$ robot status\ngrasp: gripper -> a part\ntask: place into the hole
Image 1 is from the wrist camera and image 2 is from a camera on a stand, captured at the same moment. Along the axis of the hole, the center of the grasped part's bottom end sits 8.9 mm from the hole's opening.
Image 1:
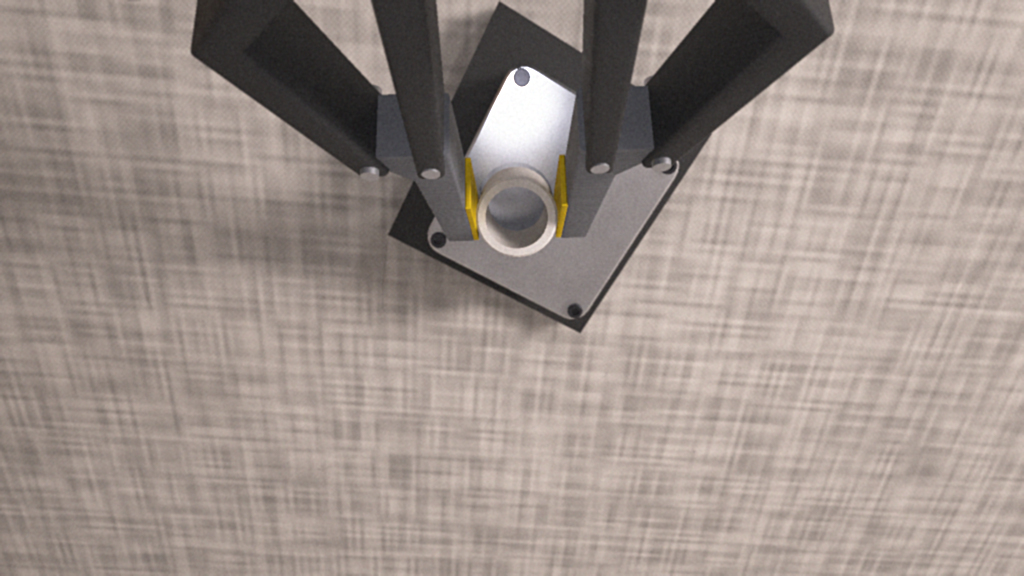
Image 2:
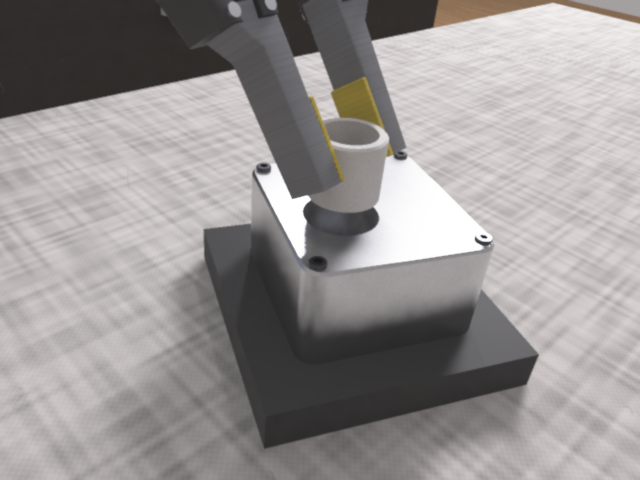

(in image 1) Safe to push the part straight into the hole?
Yes. It's lined up and straight, so push it straight in.
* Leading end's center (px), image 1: (516, 203)
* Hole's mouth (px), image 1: (515, 200)
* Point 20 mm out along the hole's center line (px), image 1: (515, 211)
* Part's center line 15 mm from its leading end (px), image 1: (516, 212)
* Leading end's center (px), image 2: (342, 193)
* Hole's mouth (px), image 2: (340, 213)
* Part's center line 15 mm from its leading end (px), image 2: (347, 157)
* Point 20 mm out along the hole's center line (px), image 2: (346, 167)
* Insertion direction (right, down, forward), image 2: [-0.08, 0.82, 0.56]
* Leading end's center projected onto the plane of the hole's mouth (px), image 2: (340, 213)
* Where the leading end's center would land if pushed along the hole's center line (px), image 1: (516, 199)

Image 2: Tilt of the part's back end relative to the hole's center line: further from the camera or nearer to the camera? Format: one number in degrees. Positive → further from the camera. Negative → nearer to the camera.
0
